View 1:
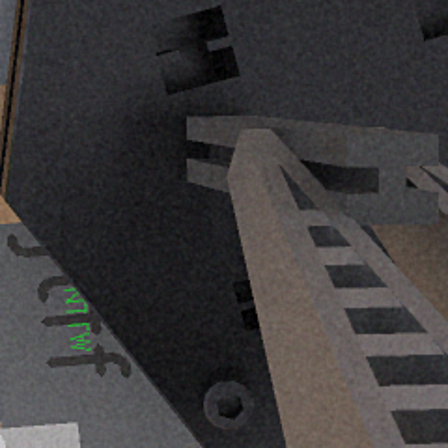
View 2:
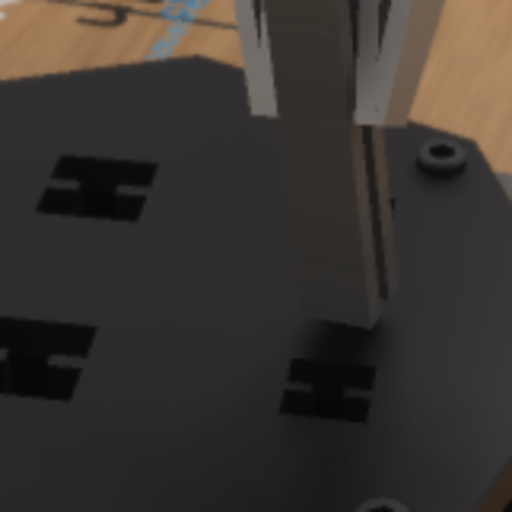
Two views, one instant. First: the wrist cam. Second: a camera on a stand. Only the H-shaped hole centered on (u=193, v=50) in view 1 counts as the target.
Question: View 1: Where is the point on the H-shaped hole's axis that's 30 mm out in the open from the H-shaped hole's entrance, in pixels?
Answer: [265, 53]
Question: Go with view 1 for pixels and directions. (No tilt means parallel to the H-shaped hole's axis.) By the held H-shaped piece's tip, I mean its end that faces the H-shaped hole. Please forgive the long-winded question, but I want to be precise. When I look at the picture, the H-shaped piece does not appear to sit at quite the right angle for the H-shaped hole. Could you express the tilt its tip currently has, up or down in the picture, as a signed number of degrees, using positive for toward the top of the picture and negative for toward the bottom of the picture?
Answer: -2°
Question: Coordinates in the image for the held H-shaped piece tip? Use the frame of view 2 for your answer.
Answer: [350, 300]
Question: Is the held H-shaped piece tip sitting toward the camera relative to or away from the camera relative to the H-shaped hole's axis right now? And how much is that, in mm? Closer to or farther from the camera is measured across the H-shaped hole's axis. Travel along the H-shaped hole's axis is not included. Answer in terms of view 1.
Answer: Away, 5 mm
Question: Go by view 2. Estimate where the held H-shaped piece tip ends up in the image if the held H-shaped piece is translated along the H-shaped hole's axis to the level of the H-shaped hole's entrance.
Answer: [350, 318]
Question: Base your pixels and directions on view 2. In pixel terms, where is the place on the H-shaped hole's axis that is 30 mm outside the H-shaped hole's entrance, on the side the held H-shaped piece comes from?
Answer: [327, 169]
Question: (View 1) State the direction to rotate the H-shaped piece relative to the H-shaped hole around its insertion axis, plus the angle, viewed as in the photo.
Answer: counterclockwise, 15°
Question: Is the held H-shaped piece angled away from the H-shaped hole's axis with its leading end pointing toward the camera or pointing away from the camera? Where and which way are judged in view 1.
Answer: Toward
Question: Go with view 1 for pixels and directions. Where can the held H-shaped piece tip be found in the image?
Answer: [219, 148]
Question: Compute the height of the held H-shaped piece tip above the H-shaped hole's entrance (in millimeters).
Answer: 3 mm
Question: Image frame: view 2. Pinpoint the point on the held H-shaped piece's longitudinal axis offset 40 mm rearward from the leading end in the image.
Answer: [317, 5]
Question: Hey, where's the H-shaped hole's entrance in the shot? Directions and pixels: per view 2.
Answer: [328, 389]
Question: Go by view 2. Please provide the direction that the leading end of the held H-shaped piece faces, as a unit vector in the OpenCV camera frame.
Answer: [0.14, 0.89, 0.44]
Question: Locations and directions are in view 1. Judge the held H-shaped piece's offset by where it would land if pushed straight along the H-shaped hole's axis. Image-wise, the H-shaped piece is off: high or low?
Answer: Low
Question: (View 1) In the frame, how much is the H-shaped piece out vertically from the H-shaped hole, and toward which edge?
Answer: 12 mm, toward the bottom edge
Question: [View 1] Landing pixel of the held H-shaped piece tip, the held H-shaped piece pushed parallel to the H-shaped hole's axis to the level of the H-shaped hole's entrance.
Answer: [214, 146]
